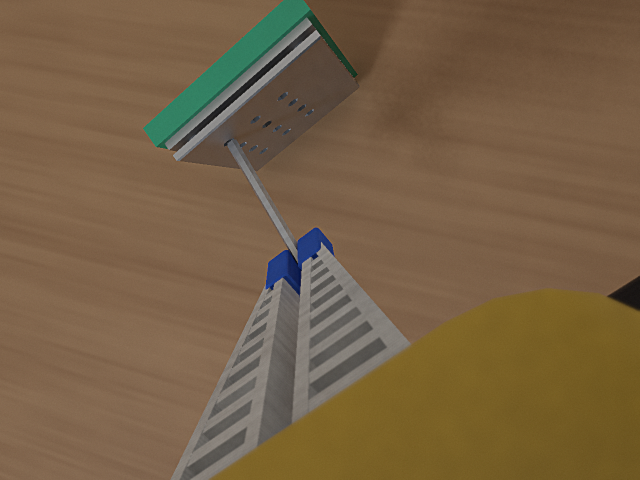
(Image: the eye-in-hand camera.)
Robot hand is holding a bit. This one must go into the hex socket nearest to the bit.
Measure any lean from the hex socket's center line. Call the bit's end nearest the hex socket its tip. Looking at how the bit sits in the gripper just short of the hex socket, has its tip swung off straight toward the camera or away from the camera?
Its tip has swung 4° away from the camera.
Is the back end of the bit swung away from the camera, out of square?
No
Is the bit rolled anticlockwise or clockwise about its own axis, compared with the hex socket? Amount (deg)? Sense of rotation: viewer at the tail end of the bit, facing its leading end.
Hard to tell from this view: probably between 12 deg clockwise and 29 deg anticlockwise. A closer look or another angle would help.
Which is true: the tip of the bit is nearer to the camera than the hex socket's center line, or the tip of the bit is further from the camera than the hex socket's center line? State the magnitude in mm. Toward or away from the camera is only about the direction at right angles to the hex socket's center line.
further, 0.2 mm
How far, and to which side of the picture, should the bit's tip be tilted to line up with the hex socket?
5° to the left
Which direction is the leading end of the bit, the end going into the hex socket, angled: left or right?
right
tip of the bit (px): [231, 142]
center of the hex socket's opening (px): [228, 142]
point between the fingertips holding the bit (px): [300, 254]
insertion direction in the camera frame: [-0.58, -0.81, 0.07]
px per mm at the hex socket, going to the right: 3.7
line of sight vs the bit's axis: 67 deg
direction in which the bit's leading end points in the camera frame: [-0.51, -0.85, 0.15]
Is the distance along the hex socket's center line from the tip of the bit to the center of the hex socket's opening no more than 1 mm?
yes
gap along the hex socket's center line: 0.3 mm
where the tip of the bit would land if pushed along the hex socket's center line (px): [230, 141]
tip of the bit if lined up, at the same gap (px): [229, 143]
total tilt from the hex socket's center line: 6 deg
